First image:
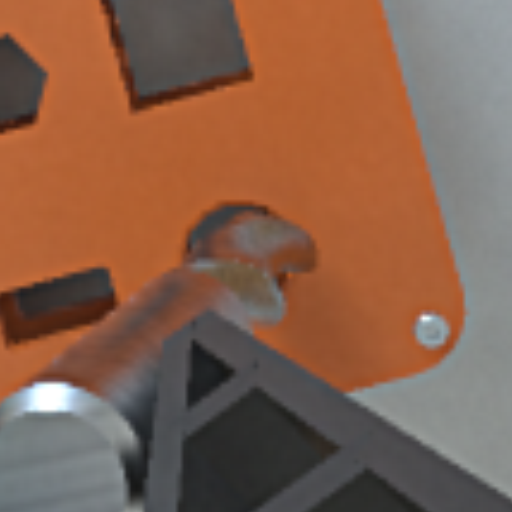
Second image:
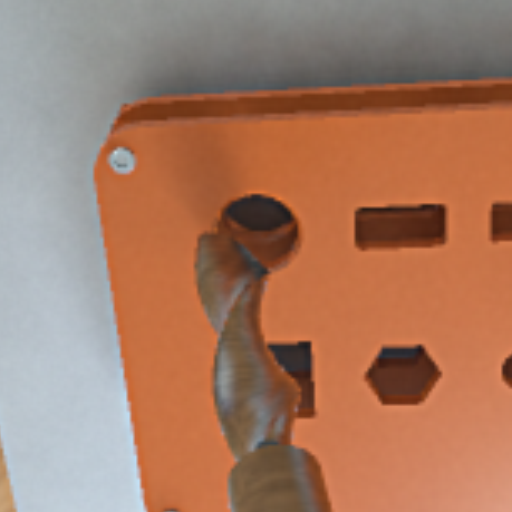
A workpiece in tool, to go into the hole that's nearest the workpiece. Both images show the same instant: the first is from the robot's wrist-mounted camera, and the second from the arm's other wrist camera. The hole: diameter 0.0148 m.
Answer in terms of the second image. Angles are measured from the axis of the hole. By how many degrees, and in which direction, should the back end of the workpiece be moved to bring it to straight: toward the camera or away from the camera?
5°, toward the camera

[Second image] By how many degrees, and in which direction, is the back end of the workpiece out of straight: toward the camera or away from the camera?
5°, away from the camera

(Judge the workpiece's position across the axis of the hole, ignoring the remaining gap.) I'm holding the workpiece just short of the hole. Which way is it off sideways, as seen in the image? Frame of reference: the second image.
Left.

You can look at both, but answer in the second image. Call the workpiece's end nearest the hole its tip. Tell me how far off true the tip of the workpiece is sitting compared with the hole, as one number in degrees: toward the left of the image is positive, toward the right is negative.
10°

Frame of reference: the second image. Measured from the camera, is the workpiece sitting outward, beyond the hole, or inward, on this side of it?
Outward

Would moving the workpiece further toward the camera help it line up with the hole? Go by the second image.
Yes
